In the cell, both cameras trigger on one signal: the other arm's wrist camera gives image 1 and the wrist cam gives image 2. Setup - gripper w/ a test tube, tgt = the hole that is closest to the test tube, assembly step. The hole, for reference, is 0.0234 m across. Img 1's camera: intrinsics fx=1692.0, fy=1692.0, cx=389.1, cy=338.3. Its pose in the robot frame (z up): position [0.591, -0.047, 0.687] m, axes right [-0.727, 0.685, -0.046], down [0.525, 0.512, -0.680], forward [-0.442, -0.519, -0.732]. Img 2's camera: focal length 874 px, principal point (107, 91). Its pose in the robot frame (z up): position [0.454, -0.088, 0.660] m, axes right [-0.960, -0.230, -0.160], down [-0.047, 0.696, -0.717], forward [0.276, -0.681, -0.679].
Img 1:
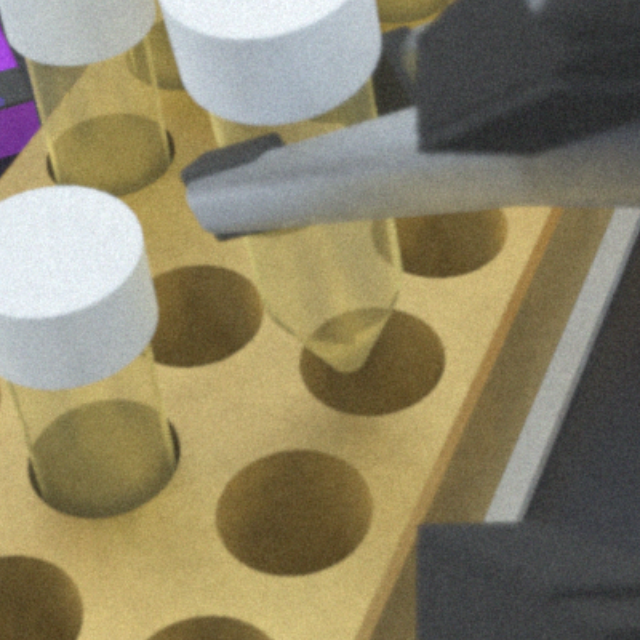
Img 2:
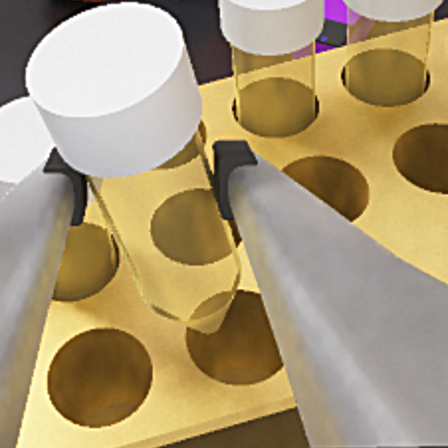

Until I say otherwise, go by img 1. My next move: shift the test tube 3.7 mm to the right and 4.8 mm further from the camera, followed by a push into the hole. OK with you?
Not yet. Tilt the test tube's top 4° to the right and 6° further from the camera, pivoting on its tip. Then make that move, and slide it straight in.
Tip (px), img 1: (348, 358)
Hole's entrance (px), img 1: (372, 360)
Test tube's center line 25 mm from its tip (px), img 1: (325, 255)
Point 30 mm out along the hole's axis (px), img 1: (361, 222)
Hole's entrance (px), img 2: (239, 335)
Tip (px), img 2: (208, 322)
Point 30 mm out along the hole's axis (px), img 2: (230, 254)
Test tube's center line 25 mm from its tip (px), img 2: (182, 256)
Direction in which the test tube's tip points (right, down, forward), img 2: [0.28, 0.69, 0.66]
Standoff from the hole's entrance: 6.2 mm
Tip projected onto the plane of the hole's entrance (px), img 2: (211, 337)
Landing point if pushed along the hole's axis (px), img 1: (350, 384)
